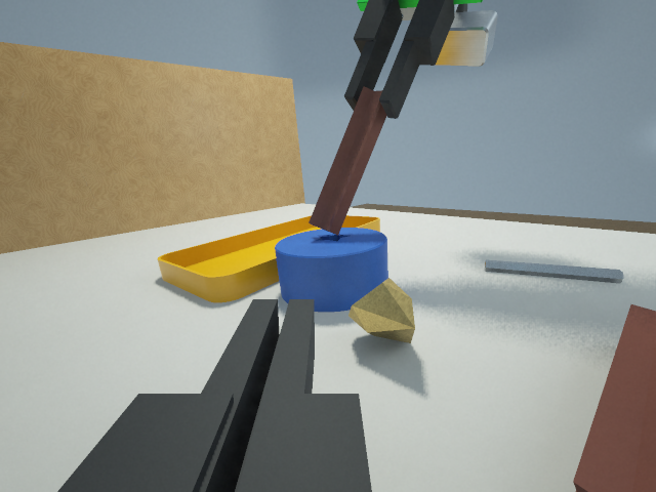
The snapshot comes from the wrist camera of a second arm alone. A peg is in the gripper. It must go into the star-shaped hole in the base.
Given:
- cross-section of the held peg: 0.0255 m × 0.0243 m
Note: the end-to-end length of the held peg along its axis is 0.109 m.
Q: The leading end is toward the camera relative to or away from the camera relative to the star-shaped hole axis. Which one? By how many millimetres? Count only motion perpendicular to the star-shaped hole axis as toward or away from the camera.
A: Hard to tell from this view: somewhere between 12 mm toward and 3 mm away. A closer look or another angle would help.
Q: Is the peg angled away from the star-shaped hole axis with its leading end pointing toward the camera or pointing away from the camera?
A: toward
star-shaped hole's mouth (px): (331, 236)
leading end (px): (322, 228)
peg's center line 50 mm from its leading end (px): (346, 168)
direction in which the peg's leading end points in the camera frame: [-0.38, 0.93, 0.03]
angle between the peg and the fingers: 0 deg
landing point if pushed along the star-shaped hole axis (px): (323, 238)
